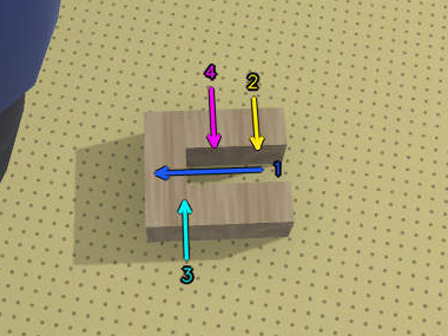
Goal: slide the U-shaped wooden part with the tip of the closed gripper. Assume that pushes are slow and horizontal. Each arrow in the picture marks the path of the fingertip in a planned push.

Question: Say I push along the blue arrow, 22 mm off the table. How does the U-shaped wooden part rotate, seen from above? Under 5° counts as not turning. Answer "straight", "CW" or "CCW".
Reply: straight

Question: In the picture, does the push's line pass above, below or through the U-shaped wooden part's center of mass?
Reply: Through it

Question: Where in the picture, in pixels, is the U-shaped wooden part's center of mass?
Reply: (210, 174)

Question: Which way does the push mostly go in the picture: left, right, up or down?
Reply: left
